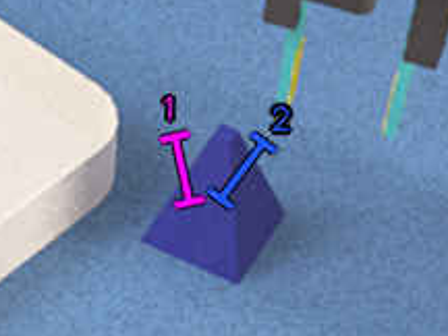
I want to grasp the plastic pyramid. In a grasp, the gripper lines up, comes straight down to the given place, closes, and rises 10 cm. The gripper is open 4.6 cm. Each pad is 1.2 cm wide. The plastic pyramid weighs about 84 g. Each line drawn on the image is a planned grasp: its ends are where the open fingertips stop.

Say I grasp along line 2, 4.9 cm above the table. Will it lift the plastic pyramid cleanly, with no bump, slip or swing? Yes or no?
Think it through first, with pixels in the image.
Open fingertips: [220, 198] and [263, 142]
Way in: clear.
The fingers overlap it by 2.2 cm from their tips.
Width at the pads: 2.3 cm
Once gripped, the pads press on it about 20° from head-on.
Weight: about 84 g
Center of mass: [217, 200], 0.9 cm horizontally from the middle of where it's gripped
The pads can hold that.
Answer: Yes
